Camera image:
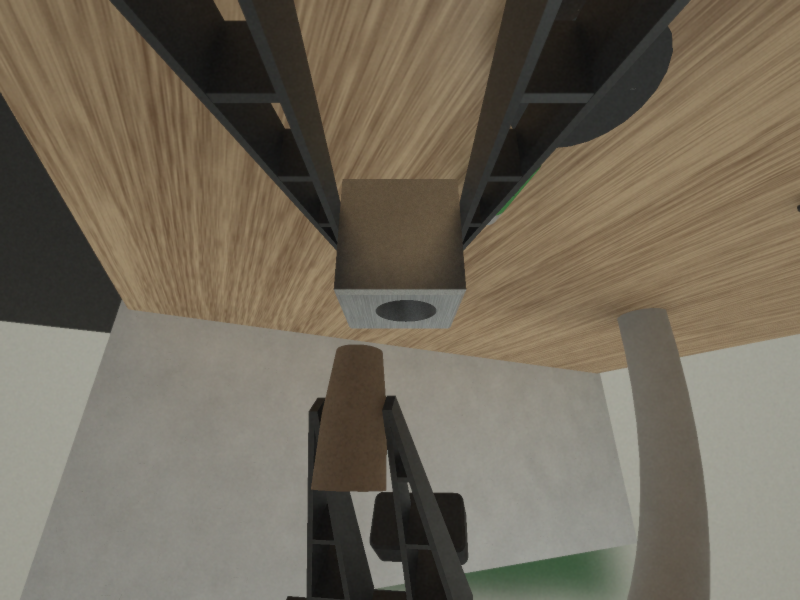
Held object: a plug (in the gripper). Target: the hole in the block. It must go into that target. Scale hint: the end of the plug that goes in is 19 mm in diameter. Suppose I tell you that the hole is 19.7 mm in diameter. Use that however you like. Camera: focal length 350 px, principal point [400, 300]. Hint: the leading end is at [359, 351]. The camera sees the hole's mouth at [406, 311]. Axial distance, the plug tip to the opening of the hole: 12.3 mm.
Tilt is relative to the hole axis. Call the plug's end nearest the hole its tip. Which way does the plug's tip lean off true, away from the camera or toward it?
Away
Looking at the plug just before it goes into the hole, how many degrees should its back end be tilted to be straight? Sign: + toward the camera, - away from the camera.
-3°
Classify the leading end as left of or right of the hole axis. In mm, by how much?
14.6 mm left
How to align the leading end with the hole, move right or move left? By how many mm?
14.6 mm right
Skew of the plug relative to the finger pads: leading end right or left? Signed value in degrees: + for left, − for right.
-1
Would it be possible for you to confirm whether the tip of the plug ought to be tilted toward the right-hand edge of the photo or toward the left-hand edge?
It ought to be tilted toward the left-hand edge.
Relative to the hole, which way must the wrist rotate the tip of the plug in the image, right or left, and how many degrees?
Left, 2 degrees
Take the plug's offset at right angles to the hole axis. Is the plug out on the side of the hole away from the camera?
Yes
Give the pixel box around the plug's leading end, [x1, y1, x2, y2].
[336, 344, 382, 358]
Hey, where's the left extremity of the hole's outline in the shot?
[375, 311]
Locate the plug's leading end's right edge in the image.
[382, 352]
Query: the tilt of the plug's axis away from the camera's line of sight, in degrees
73
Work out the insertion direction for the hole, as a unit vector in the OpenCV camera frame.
[0.00, -0.92, 0.39]
